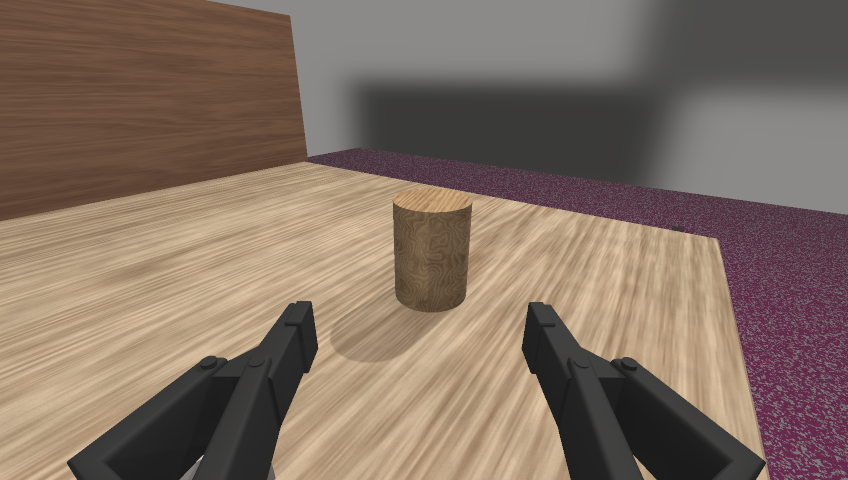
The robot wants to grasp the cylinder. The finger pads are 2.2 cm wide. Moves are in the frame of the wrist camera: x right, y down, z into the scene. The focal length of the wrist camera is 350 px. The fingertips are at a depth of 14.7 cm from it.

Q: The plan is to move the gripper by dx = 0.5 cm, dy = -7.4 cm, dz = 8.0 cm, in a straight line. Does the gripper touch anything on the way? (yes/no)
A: no

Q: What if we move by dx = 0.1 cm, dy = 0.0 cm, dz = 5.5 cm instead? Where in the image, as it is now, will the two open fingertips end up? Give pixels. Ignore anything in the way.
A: (346, 302) and (498, 302)

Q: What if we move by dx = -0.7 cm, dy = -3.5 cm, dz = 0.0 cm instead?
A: (299, 242) and (508, 244)

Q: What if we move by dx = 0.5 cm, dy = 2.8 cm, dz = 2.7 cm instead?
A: (341, 368) and (518, 368)

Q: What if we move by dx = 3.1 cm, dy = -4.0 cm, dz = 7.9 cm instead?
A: (401, 233) and (538, 233)
